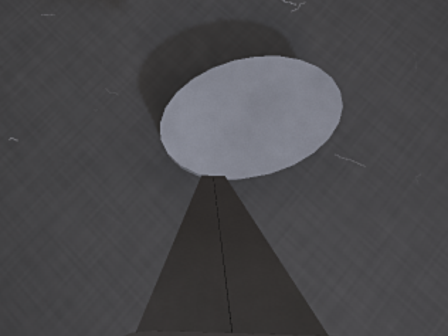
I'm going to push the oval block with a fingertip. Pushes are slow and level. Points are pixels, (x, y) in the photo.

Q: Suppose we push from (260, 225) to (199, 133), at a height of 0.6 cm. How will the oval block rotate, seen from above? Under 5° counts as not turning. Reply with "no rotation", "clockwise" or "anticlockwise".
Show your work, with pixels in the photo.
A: In the photo, it goes mostly up.
The center of mass is at (247, 120). Projected to the push's height, it's at (244, 123).
The push's line passes left of the center of mass.
Pushing up, left of the center of mass, turns it clockwise.
Answer: clockwise
